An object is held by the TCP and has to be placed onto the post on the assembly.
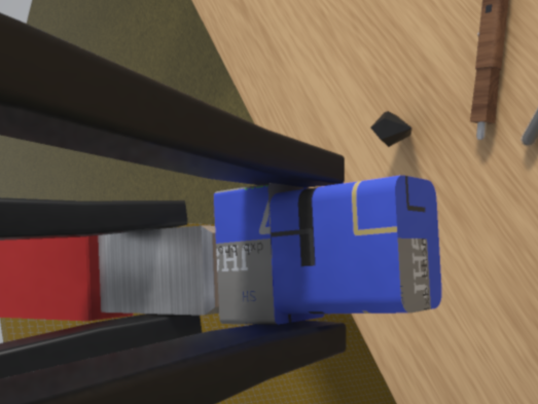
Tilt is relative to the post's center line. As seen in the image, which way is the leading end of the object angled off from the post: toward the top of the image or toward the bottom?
bottom
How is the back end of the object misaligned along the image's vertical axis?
Tilted up
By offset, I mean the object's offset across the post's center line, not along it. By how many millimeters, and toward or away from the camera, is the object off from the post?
4.5 mm toward the camera.
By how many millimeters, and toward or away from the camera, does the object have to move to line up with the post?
4.5 mm away from the camera.
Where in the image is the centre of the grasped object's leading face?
(243, 257)
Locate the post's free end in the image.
(222, 269)
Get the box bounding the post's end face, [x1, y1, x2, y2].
[212, 232, 233, 307]
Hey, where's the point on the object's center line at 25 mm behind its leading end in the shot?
(320, 251)
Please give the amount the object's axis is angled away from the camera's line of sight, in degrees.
46
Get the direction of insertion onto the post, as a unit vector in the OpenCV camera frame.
[-0.85, 0.03, 0.53]
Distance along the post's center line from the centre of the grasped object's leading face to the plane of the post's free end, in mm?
12.4 mm
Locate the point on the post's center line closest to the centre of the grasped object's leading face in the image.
(256, 268)
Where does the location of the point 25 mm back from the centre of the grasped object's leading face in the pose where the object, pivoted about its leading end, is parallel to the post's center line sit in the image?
(320, 254)
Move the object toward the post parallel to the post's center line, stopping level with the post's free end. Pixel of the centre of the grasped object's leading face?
(210, 258)
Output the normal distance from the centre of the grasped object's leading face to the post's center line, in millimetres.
5.5
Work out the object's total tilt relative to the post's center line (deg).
2
